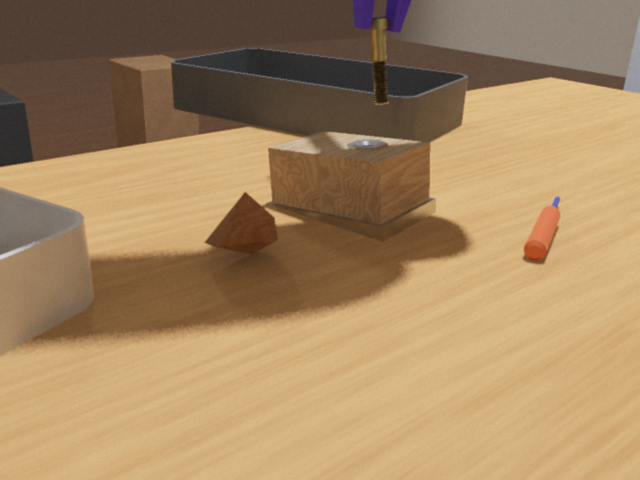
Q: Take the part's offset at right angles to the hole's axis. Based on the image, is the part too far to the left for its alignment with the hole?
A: No
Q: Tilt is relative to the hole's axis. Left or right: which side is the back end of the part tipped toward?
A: Left
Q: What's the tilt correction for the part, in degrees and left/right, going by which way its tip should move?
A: 2° left
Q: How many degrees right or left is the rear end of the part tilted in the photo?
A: 2° left.
